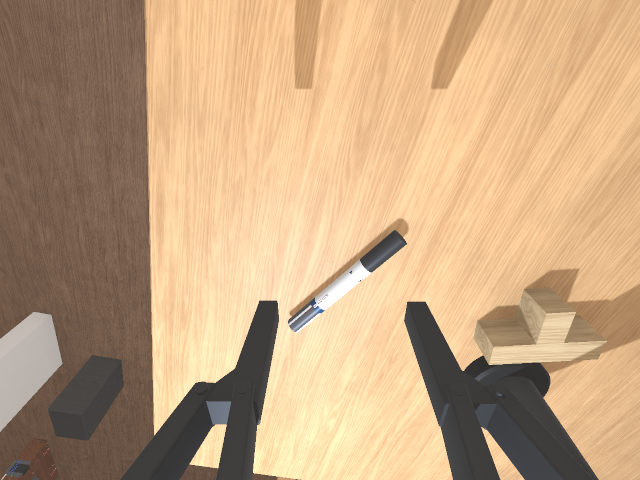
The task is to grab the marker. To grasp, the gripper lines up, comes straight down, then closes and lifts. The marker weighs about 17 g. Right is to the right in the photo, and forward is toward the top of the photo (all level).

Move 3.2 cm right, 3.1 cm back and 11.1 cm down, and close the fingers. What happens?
It's held firmly, and lifts cleanly.

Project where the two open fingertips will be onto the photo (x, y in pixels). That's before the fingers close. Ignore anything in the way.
(332, 252) and (407, 253)
